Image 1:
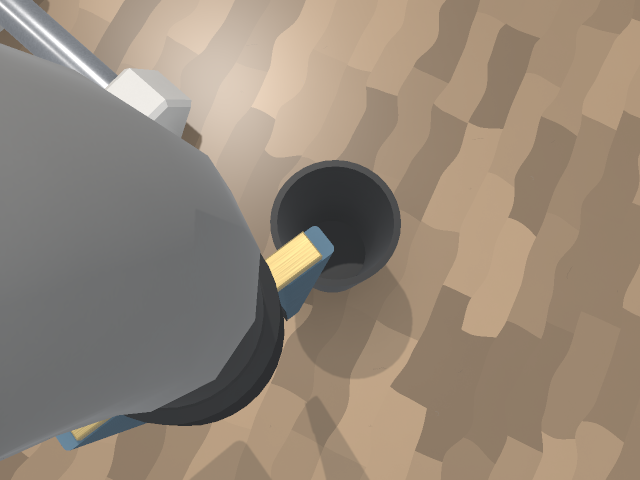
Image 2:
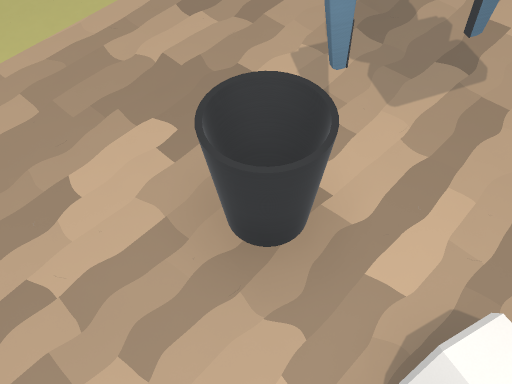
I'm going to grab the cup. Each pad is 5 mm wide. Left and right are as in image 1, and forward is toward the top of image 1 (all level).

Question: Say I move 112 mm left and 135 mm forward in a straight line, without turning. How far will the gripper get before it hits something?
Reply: All the way
